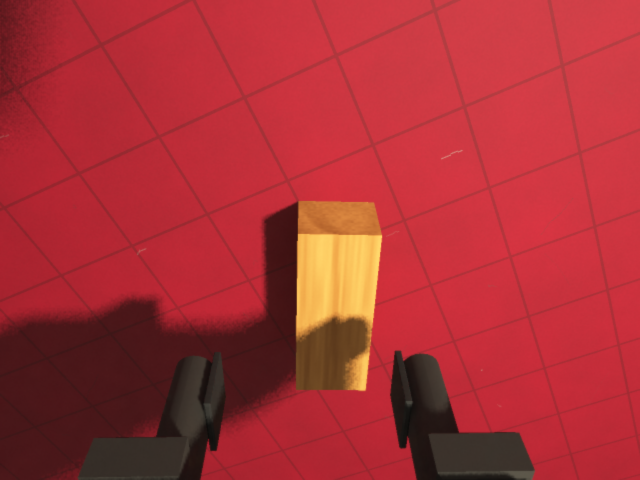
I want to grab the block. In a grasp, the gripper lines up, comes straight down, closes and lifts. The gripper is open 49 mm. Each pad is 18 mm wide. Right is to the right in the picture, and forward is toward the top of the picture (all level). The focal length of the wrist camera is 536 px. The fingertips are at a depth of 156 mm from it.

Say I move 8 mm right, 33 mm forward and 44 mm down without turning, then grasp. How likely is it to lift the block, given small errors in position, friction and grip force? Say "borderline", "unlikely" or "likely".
likely

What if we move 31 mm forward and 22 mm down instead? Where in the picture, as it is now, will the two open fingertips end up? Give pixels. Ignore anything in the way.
[223, 244] and [388, 243]

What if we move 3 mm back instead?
[225, 382] and [392, 380]

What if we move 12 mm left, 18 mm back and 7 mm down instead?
[193, 401] and [347, 399]
